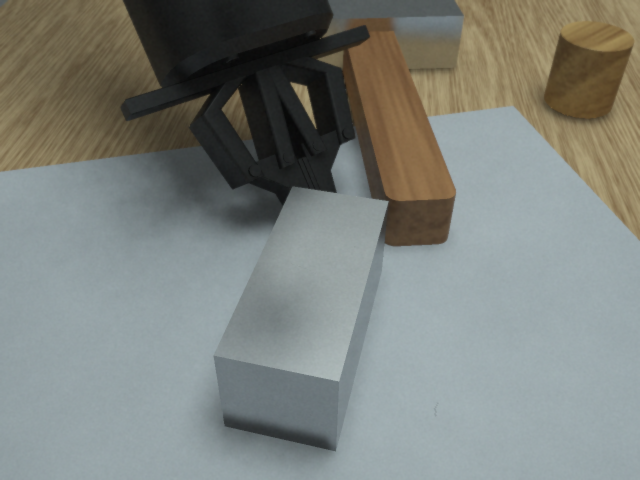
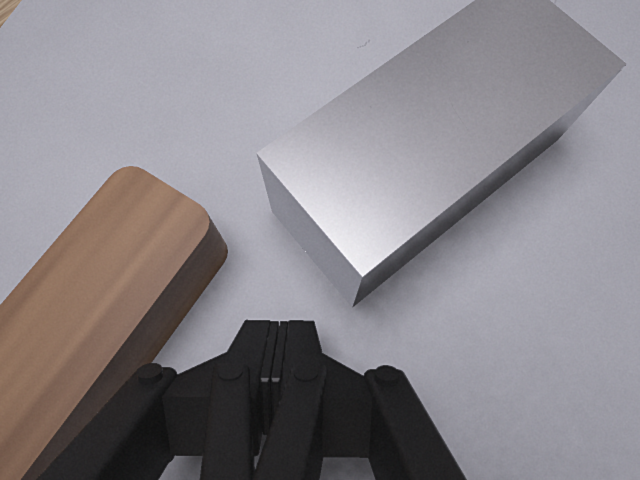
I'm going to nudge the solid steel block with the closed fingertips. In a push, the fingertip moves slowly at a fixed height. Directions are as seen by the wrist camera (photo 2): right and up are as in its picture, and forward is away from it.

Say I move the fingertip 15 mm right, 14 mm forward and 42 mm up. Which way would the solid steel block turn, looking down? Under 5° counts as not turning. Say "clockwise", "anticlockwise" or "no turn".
clockwise

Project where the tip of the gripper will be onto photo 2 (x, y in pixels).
[339, 177]

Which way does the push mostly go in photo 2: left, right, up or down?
up

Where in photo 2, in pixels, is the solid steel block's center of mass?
[431, 145]

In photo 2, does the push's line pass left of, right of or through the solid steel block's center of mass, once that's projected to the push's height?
Left of it

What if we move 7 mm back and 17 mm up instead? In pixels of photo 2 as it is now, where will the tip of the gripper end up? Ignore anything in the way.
[277, 277]

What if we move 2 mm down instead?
[280, 355]
